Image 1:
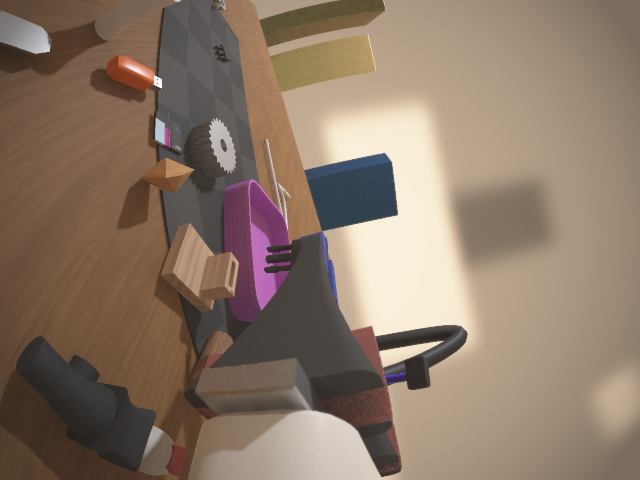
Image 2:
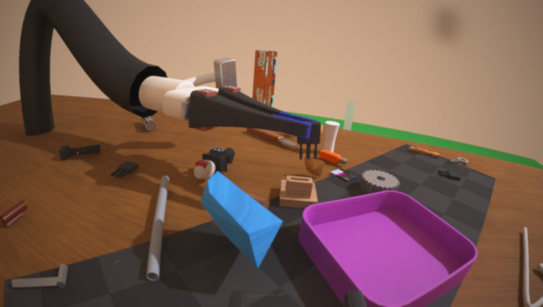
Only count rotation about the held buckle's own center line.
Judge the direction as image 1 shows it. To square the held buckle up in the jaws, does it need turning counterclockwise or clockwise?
clockwise
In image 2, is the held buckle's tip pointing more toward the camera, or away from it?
away
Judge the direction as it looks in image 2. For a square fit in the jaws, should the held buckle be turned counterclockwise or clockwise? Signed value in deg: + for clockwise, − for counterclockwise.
27
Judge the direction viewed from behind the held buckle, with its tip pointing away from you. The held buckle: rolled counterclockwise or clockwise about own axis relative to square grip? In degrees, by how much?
27 deg counterclockwise
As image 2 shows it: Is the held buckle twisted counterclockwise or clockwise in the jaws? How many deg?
27 deg counterclockwise
